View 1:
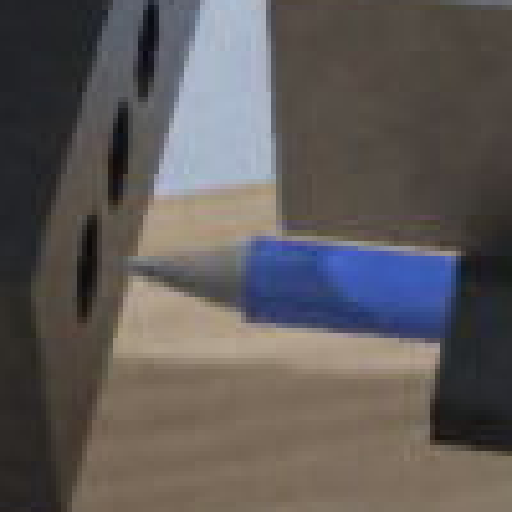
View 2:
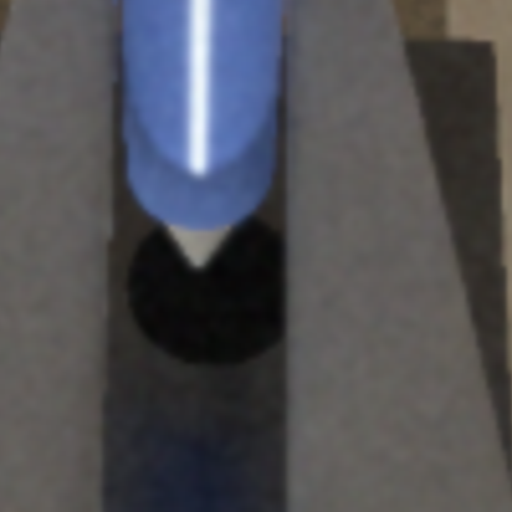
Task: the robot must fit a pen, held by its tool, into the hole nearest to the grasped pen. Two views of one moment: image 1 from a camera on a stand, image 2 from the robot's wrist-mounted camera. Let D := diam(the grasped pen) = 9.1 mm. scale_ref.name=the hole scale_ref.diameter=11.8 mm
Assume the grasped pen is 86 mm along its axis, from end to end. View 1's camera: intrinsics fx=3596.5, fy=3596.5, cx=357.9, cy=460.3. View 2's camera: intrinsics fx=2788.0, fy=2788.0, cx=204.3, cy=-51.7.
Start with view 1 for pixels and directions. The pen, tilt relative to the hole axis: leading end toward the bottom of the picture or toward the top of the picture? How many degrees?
0°

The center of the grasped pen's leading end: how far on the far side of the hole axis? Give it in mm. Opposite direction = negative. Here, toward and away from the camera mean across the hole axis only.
1.0
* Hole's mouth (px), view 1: (88, 267)
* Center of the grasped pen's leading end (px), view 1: (121, 265)
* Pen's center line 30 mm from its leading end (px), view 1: (406, 295)
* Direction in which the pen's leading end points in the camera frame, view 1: [-0.99, -0.11, 0.11]
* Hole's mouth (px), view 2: (214, 285)
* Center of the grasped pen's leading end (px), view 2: (198, 259)
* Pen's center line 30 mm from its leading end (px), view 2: (202, 32)
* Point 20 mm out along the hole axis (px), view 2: (218, 146)
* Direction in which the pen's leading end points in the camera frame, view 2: [-0.01, 0.53, 0.85]
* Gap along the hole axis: 3.2 mm
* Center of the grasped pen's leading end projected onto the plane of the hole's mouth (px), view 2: (198, 280)
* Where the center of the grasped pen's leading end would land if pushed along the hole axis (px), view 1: (90, 261)
